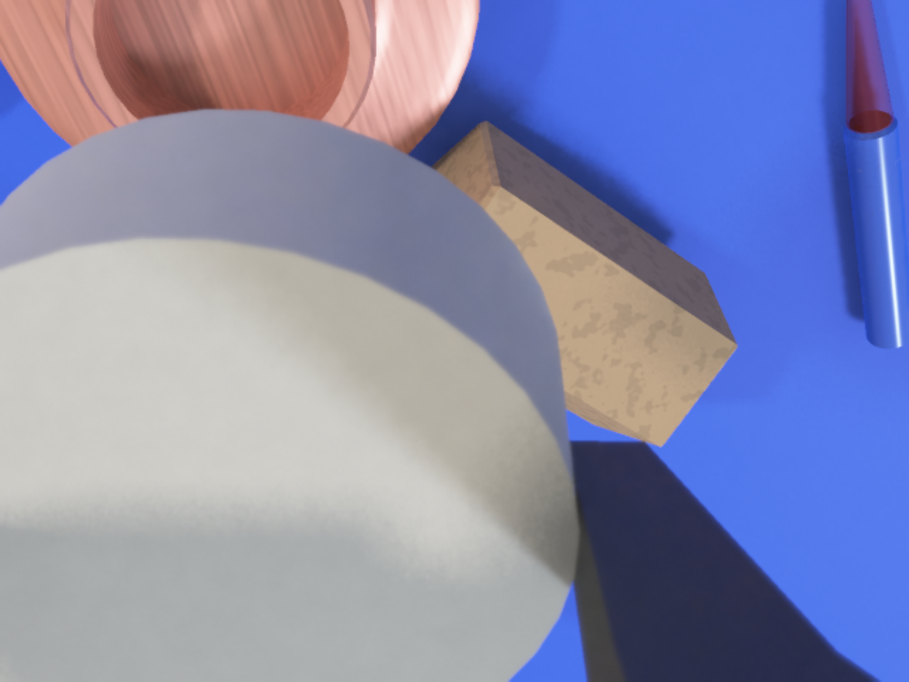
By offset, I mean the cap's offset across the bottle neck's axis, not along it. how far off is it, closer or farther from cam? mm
closer, 6.9 mm
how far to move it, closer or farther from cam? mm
farther, 6.9 mm
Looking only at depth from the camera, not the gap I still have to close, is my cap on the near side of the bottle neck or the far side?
It's on the near side.
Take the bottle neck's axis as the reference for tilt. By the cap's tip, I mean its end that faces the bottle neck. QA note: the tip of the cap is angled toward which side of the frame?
Right
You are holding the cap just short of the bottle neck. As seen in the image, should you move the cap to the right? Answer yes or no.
No
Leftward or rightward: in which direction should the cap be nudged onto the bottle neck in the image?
Leftward
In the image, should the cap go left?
Yes
